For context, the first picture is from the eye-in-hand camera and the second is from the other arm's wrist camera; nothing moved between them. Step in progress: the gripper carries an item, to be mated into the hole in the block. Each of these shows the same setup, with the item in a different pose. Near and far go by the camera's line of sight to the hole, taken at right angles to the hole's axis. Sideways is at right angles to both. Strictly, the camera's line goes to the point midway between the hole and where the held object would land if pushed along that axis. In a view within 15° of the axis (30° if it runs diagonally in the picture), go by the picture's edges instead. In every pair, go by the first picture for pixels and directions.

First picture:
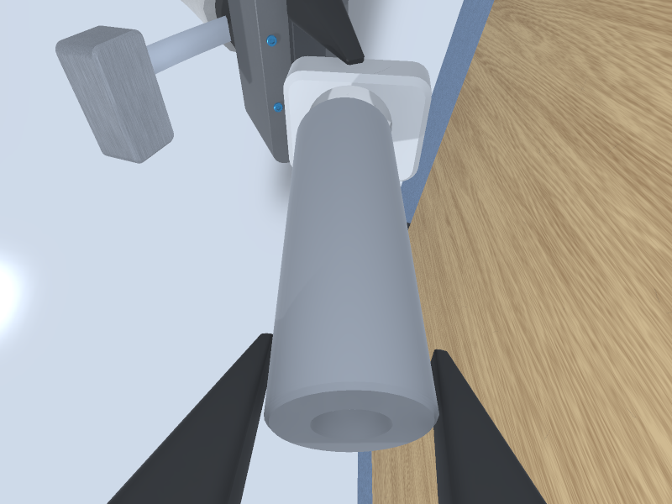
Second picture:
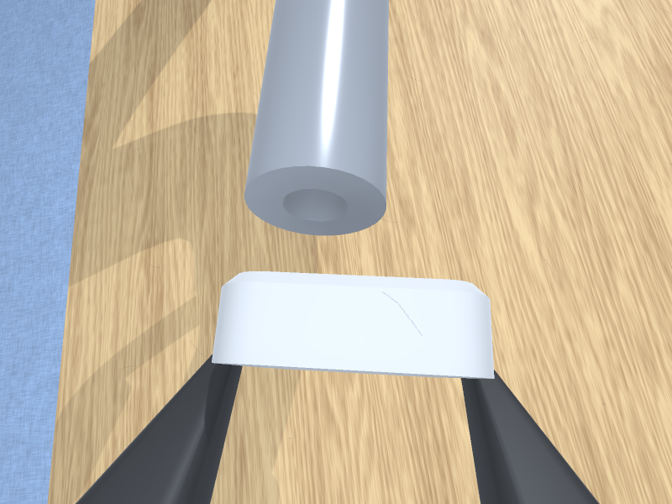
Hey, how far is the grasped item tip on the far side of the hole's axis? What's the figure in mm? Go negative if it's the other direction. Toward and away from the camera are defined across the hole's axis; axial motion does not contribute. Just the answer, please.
-6.7
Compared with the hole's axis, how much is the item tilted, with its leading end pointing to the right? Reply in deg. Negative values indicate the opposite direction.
-6
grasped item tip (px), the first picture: [343, 142]
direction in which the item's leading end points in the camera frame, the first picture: [0.00, -0.74, 0.68]

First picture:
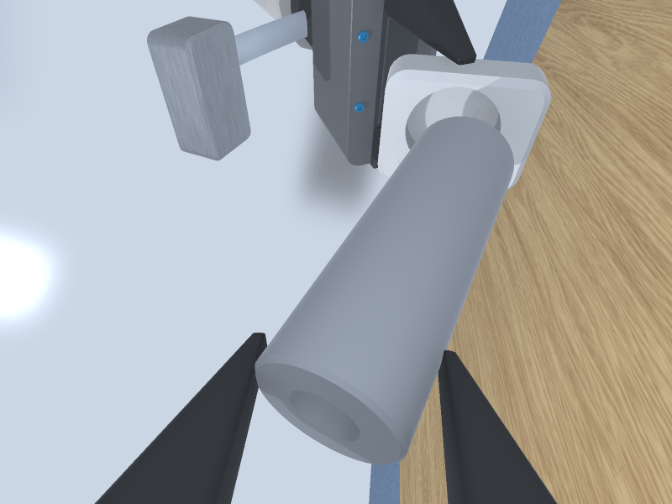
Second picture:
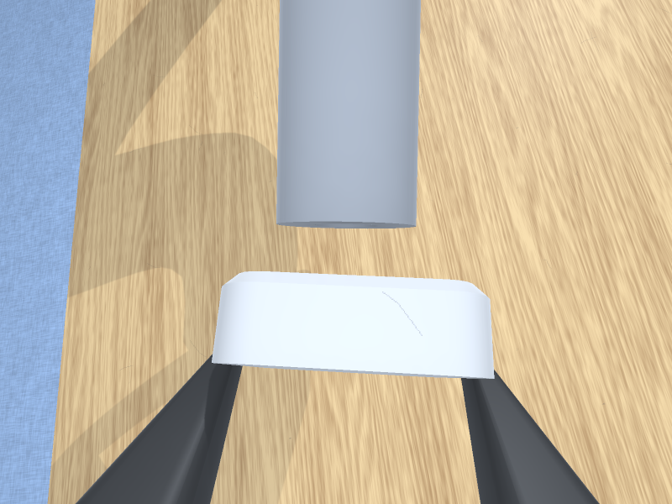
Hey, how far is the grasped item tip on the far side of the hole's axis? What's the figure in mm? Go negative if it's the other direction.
1.6
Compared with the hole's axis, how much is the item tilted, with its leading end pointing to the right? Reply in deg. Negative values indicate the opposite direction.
17
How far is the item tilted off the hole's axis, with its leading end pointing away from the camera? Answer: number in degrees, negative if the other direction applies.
6
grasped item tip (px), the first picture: [461, 163]
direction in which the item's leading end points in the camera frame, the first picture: [0.46, -0.63, 0.62]

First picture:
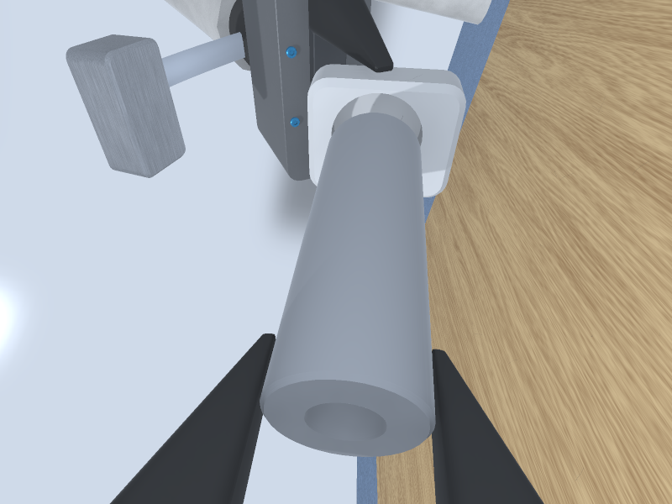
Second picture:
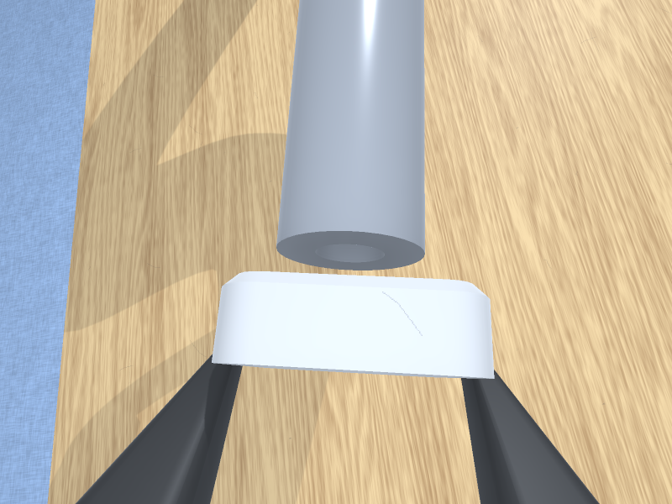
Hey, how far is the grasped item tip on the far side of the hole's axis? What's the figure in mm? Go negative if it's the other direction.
2.2
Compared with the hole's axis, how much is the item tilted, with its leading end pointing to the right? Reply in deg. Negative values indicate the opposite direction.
1
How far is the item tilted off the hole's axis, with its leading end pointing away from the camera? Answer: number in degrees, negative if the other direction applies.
0
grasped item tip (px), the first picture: [373, 157]
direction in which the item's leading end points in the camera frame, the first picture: [0.12, -0.68, 0.72]

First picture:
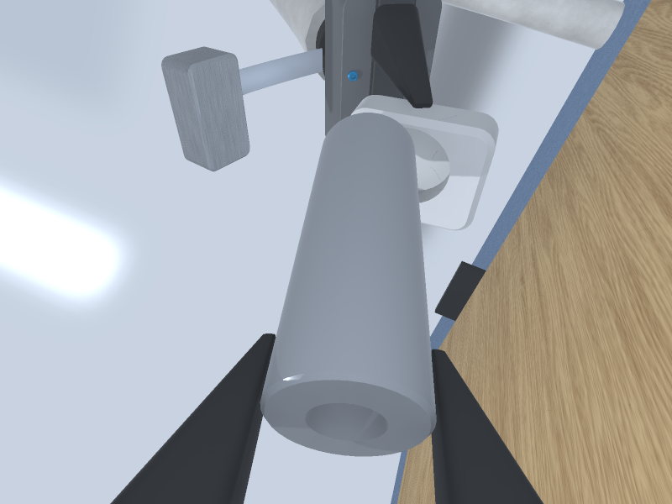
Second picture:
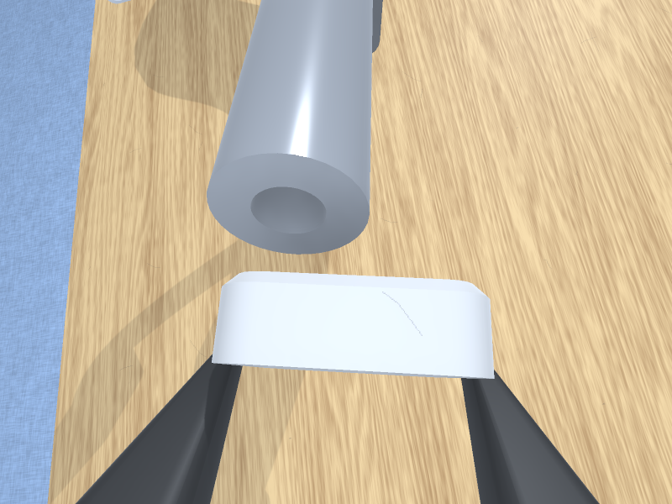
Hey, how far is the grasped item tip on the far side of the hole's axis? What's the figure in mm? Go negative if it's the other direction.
-6.6
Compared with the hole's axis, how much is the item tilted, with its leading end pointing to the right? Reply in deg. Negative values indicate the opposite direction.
-14
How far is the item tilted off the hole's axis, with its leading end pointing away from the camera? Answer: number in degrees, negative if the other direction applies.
5
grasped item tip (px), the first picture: [367, 157]
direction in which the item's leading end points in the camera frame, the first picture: [0.10, -0.68, 0.72]
